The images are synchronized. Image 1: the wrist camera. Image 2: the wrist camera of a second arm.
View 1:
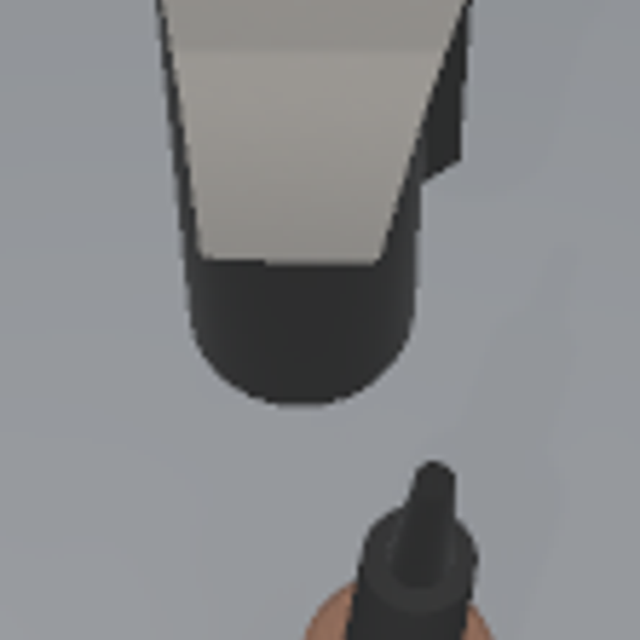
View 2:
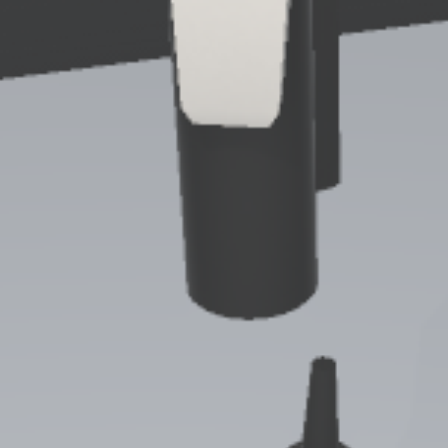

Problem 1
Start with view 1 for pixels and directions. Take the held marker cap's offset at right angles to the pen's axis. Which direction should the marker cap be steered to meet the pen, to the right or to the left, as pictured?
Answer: It should be steered to the right.
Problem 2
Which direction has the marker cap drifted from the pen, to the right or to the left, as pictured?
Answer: It has drifted to the left.
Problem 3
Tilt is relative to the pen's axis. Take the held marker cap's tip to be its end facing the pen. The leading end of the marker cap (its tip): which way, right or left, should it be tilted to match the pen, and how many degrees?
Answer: Left, 3°
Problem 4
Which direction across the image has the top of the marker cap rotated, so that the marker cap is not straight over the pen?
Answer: Left
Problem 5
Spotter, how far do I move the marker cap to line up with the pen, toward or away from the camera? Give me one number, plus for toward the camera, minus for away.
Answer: +8 mm
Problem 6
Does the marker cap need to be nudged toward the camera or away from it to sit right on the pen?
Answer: Toward it
